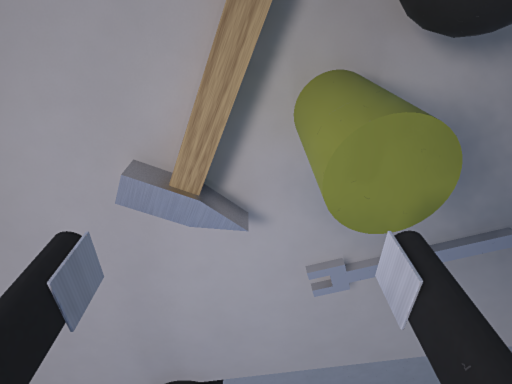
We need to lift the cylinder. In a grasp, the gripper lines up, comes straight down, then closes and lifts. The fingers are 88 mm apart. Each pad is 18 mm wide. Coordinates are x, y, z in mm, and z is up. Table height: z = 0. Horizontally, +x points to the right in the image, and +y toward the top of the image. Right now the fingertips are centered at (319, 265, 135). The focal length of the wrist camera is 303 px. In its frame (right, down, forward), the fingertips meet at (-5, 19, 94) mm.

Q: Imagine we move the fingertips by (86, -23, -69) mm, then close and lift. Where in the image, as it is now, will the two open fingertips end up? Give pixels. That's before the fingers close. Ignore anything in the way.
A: (322, 199) and (481, 199)

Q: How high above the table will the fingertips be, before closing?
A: 66 mm

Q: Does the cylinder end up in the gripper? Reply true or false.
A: false
